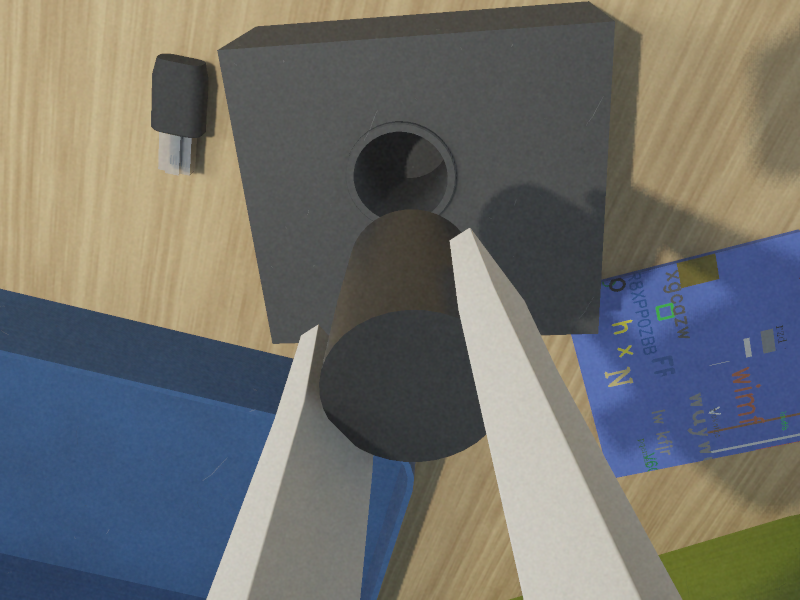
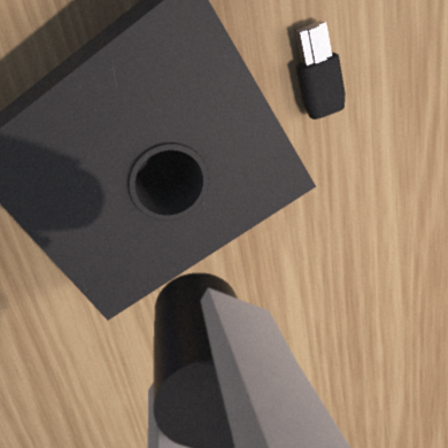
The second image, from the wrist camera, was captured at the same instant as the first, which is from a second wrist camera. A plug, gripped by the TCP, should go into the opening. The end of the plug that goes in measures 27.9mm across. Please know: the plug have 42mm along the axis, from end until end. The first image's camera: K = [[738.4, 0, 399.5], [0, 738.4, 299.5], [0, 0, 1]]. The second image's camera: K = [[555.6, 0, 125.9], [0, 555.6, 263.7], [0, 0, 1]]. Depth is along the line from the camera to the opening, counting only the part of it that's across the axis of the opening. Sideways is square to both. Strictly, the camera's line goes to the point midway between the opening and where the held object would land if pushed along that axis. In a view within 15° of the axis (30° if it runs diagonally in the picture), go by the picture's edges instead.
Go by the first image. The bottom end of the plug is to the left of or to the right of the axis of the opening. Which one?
Right
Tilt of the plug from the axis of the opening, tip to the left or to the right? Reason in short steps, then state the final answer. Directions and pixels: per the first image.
Tip at (411, 265)
30 mm back along its center line: (412, 347)
If it were straight, that would be at (400, 342)
The difference has a component of 12.7 px to the right
At about 5.89 px/mm, that's 12.7 / 5.89 = 2.2 mm
Its tail end leans asin(2.2 / 30) = 4° that way, so its tip points to the left
Answer: Left
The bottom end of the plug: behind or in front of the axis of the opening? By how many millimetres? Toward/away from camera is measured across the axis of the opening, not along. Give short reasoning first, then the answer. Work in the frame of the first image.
The first image: tip at (411, 265), opening at (400, 178)
The second image: tip at (196, 308), opening at (169, 183)
Let g be the gap along the axis, d the offset away from the first image's camera, and s the offset to the right in the first image
s ≈ 6.3 mm
In the first image it looks 16.9 mm out along the axis: 0.33 g + 0.94 d - 0.04 s = 16.9
In the second image it looks 37.7 mm out along the axis: 0.38 g - 0.92 d - 0.01 s = 37.7
Solving: g = 77.6 mm, d = -9.0 mm
Answer: 9.0 mm in front
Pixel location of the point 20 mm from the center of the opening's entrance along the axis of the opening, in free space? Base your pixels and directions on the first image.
(395, 201)
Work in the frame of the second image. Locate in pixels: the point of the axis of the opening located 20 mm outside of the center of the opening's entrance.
(176, 202)
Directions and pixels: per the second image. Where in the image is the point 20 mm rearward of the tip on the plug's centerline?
(204, 349)
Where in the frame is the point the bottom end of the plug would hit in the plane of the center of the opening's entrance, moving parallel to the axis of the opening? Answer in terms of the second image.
(162, 207)
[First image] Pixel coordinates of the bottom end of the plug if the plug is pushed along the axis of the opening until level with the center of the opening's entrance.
(426, 153)
